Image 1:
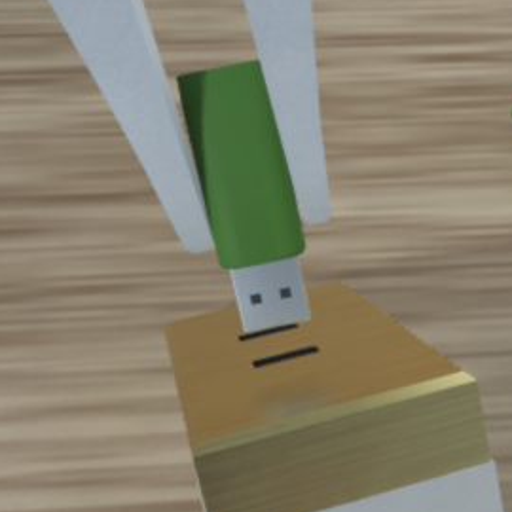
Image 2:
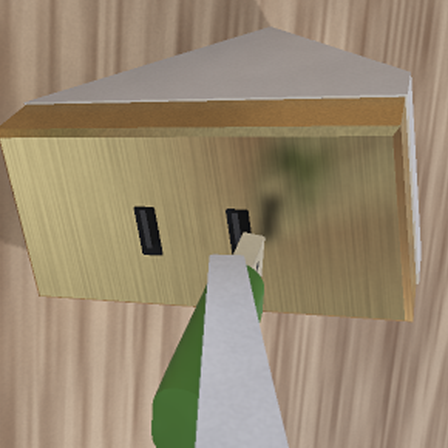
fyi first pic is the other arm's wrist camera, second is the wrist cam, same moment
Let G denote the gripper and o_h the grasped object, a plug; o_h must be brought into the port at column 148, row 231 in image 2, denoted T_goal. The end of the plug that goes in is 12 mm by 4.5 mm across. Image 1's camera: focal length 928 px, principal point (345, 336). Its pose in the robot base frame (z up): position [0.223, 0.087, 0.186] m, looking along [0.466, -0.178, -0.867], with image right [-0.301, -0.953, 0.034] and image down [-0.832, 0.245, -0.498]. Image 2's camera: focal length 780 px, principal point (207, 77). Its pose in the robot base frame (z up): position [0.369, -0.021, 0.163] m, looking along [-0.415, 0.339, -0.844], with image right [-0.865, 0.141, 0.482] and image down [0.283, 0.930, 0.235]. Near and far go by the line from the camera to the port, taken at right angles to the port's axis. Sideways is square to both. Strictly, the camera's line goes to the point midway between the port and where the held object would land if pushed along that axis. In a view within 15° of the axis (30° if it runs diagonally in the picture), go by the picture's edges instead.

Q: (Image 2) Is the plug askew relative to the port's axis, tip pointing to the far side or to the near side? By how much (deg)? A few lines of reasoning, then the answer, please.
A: If it were straight, the plug would be seen about 37° from end-on
It's seen about 37° from end-on
Its rear end leans 37 - 37 = 0°
=> 0 degrees

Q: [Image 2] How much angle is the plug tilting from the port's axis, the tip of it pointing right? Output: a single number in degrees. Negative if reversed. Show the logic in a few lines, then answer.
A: Tip at (252, 258)
30 mm back along its center line: (210, 360)
If it were straight, that would be at (210, 360)
The difference has a component of 0.0 px right
At about 6.01 px/mm, that's 0.0 / 6.01 = 0.0 mm
Its rear end leans asin(0.0 / 30) = 0° that way
=> 0

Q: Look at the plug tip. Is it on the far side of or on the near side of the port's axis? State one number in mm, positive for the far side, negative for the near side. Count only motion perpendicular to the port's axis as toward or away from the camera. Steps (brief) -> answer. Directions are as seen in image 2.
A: Image 2: tip at (252, 258), port at (148, 231)
Image 1: tip at (277, 323), port at (268, 331)
Let g be the gap along the axis, d the offset away from image 2's camera, and s the offset to the right in image 2
s ≈ 22.0 mm
In image 2 it looks -6.9 mm out along the axis: 0.63 g + 0.77 d - 0.08 s = -6.9
In image 1 it looks 1.1 mm out along the axis: 0.97 g + 0.11 d - 0.22 s = 1.1
Solving: g = 7.6 mm, d = -12.9 mm
=> -12.9

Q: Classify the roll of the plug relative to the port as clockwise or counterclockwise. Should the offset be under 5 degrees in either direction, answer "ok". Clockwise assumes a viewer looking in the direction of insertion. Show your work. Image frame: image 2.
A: Across its tip, its midline runs from (241, 256) to (263, 260)
Matched to the port, that would run from (241, 257) to (262, 258)
So it's rolled about 11° clockwise
=> clockwise
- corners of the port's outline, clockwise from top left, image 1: (237, 336), (295, 322), (299, 327), (240, 341)
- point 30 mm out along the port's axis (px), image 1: (235, 189)
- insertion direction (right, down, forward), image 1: [0.19, 0.94, 0.27]
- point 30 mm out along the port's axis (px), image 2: (92, 318)
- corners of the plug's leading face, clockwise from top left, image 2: (243, 231), (265, 235), (260, 284), (239, 280)
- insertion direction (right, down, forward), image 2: [0.28, -0.37, 0.89]
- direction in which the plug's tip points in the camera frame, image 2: [0.28, -0.37, 0.89]
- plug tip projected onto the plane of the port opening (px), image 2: (260, 237)
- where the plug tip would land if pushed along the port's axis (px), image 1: (286, 363)
